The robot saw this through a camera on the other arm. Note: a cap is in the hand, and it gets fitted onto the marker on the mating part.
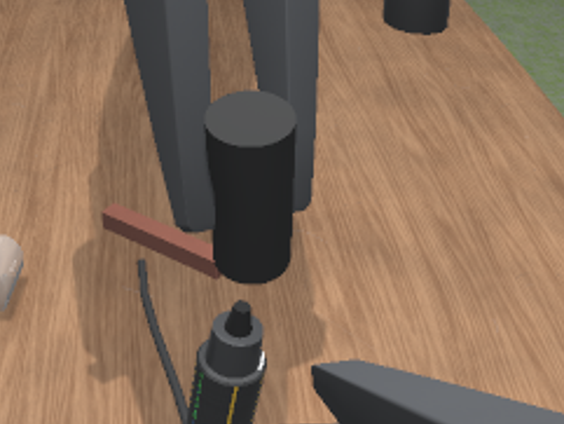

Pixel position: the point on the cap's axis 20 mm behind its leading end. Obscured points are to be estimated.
(251, 194)
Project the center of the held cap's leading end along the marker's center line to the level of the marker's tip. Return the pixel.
(242, 305)
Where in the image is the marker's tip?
(242, 306)
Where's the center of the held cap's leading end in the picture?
(252, 256)
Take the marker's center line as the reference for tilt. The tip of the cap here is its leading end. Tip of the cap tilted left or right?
Right
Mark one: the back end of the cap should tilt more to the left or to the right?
right
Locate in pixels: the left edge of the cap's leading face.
(213, 252)
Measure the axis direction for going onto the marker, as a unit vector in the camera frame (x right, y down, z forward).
[-0.08, 0.69, 0.72]
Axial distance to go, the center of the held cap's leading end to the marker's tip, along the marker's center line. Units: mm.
15.9 mm
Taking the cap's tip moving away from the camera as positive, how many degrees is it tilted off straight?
10°
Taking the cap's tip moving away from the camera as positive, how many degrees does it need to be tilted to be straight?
-10°
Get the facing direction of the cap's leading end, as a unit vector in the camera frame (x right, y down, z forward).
[0.08, 0.58, 0.81]
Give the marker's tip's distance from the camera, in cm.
20.8 cm
